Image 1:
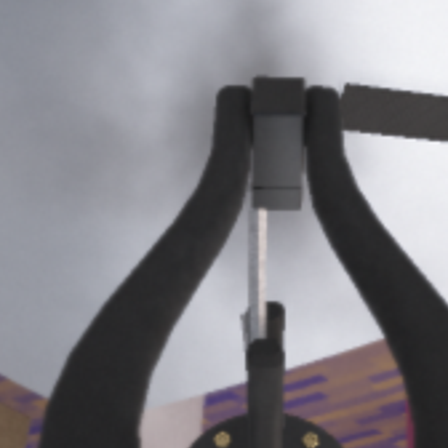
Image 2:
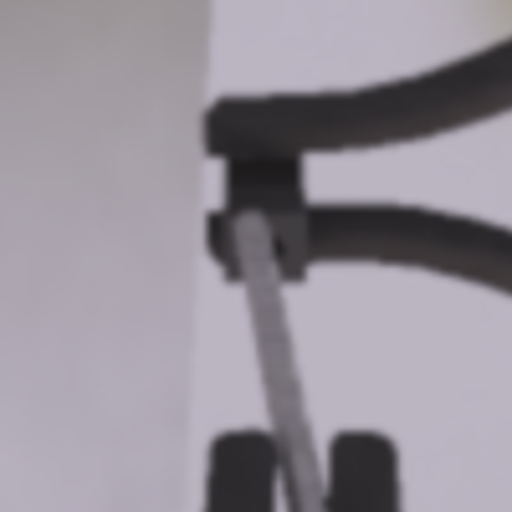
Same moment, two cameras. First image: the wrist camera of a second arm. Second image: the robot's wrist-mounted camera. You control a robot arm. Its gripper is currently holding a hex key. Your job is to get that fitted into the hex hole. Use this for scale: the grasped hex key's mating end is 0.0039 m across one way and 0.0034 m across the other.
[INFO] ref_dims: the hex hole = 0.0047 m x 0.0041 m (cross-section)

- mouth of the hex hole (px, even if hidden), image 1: [277, 190]
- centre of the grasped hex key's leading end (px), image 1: [256, 185]
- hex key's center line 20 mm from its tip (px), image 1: [256, 258]
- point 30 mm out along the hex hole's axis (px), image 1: [275, 285]
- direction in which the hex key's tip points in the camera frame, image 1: [0.02, -0.85, -0.53]
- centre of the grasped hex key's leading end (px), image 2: [250, 224]
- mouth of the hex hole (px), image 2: [265, 250]
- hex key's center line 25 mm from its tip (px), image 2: [273, 341]
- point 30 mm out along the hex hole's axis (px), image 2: [269, 398]
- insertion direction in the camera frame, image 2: [-0.04, -0.49, 0.87]
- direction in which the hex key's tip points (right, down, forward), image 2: [-0.13, -0.48, 0.87]
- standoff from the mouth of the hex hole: 0.7 mm
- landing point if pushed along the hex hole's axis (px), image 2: [250, 221]
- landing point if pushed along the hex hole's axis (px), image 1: [256, 183]
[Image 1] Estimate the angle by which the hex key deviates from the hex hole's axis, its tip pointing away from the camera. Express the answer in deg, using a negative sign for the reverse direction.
5.0
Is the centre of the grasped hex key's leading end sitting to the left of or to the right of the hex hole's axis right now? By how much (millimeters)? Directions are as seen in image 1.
3.7 mm left
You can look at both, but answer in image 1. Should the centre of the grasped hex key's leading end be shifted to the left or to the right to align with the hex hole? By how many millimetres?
3.7 mm right
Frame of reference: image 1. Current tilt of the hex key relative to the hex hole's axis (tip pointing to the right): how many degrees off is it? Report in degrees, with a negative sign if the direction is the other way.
0.3
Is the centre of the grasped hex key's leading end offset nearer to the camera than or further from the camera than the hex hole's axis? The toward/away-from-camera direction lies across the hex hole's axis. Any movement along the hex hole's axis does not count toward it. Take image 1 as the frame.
further
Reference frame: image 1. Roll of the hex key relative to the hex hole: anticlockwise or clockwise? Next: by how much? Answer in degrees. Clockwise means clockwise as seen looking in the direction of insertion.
Hard to tell from this view: somewhere between 22.0° clockwise and 13.0° anticlockwise. A closer look or another angle would help.
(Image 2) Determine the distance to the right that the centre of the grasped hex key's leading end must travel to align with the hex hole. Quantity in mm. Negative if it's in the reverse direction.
1.6
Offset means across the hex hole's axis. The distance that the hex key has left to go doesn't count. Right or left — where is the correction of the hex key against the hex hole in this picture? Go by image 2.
Right
